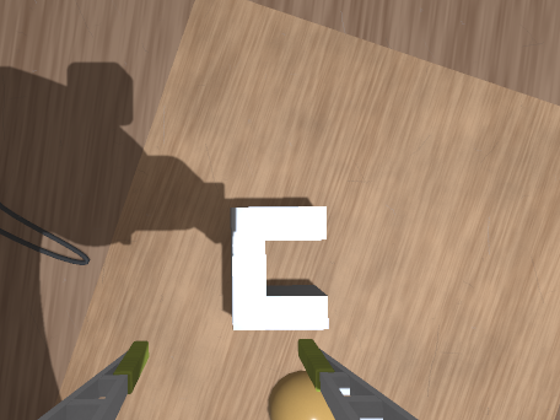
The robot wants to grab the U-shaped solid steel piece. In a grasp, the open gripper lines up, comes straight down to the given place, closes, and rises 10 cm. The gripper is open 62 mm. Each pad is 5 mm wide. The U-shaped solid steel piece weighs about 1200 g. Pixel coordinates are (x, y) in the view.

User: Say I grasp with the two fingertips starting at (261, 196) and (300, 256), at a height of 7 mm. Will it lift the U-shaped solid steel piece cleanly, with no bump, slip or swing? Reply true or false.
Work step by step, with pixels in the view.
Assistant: Way in: clear.
The fingers overlap it by 25 mm from their tips.
Width at the pads: 35 mm
Once gripped, the pads press on it about 35° from head-on.
Weight: about 1200 g
Center of mass: (269, 264), 36 mm horizontally from the middle of where it's gripped
That's more twist than the pads can resist.
Answer: false
